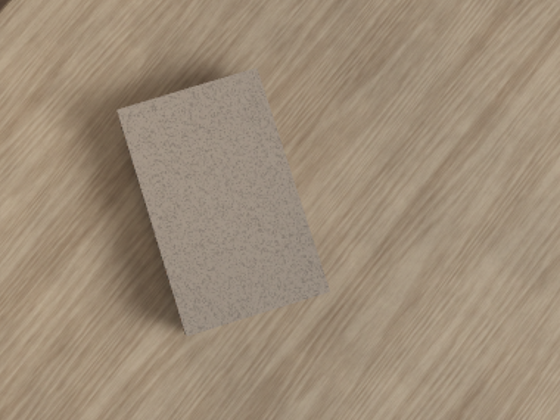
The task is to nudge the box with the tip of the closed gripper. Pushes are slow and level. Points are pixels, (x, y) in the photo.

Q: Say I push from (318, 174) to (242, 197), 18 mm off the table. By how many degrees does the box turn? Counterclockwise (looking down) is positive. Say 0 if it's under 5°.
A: 0
